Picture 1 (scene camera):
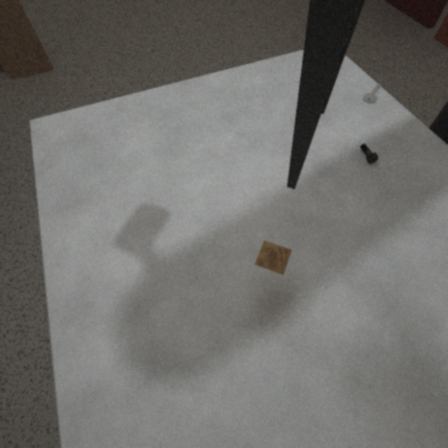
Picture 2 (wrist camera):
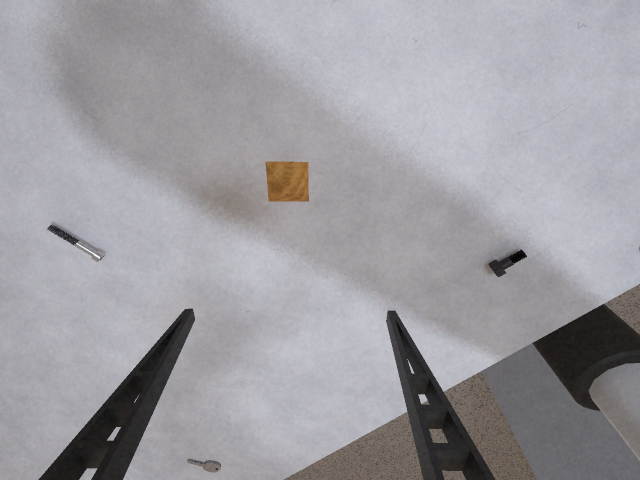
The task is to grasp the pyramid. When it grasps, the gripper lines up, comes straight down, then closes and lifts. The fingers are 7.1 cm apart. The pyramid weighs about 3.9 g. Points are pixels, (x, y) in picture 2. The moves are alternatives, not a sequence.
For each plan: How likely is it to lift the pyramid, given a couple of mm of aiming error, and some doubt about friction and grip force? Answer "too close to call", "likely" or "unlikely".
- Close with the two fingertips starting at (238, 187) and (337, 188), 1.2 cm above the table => too close to call
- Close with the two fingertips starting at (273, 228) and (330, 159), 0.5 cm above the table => unlikely
